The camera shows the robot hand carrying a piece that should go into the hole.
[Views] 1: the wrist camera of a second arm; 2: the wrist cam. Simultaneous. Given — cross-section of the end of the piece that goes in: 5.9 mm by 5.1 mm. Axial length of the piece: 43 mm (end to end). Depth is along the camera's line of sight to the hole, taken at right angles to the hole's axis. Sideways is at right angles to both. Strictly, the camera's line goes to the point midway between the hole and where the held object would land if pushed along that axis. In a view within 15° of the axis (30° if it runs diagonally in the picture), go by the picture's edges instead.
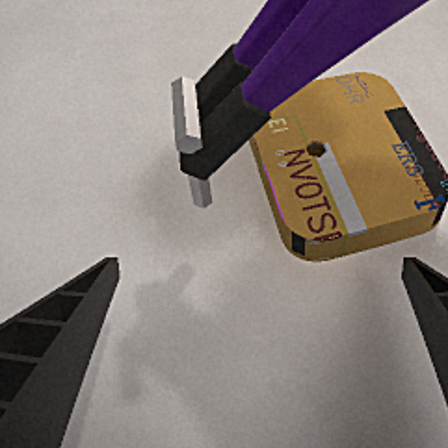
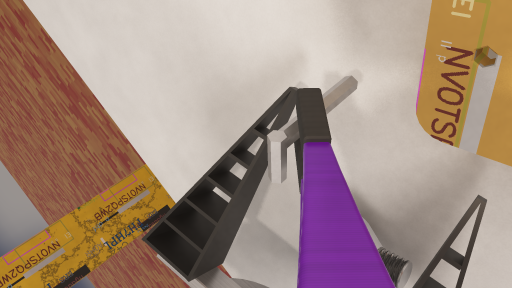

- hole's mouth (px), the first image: (316, 148)
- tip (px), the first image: (203, 200)
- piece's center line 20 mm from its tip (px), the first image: (194, 154)
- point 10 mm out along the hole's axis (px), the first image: (317, 126)
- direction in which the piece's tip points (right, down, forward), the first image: [0.02, 0.69, 0.72]
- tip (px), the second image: (351, 82)
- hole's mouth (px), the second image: (484, 58)
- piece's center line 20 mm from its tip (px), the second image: (317, 110)
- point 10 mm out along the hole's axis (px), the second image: (470, 72)
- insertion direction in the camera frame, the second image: [0.66, -0.49, 0.57]
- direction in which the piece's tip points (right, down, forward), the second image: [0.66, -0.52, 0.55]
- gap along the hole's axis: 0.007 m
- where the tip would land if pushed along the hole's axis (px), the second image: (362, 73)
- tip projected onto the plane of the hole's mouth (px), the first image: (205, 215)

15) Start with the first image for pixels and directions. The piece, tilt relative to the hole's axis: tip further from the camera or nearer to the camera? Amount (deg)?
further, 2 degrees

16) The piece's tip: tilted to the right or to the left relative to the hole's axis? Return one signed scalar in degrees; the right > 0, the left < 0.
-1

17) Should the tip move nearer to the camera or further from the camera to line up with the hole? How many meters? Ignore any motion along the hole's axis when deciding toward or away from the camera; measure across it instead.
further, 0.024 m

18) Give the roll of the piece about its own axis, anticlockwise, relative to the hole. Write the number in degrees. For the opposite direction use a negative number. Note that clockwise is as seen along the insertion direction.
-5
